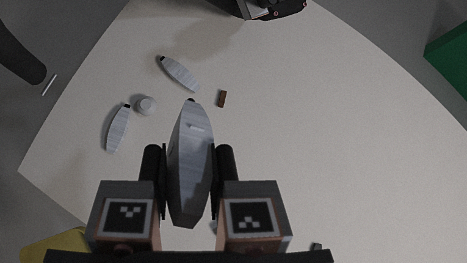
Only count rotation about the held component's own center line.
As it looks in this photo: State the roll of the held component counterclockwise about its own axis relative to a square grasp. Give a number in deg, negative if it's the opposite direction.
-19
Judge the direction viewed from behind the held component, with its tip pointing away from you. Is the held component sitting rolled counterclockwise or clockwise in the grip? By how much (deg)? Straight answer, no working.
19° clockwise
